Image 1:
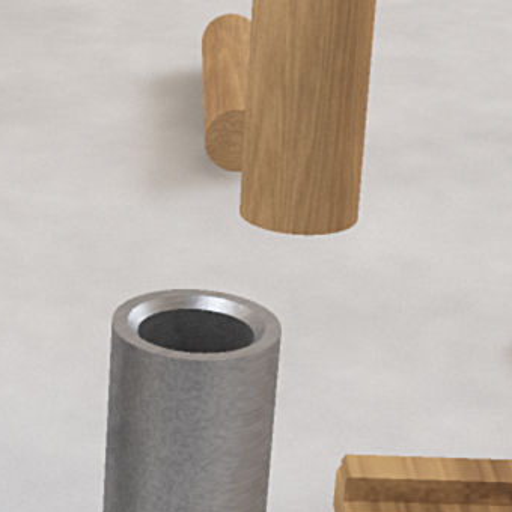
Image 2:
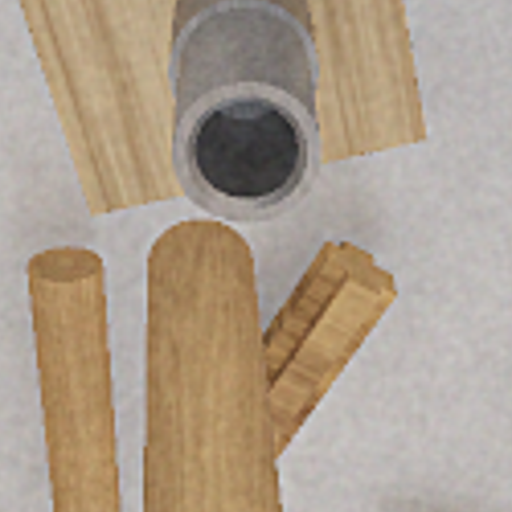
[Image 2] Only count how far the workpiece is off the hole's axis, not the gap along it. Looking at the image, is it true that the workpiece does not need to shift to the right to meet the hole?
No
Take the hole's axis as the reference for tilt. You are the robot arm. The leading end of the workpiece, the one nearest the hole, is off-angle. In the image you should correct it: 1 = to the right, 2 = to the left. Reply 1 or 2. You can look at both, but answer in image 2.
1
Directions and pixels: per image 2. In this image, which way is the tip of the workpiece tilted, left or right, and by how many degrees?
Left, 2 degrees
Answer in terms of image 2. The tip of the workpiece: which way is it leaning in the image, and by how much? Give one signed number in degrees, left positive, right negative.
2°
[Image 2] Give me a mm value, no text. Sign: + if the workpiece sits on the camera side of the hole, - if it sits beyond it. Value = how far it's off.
-12.9
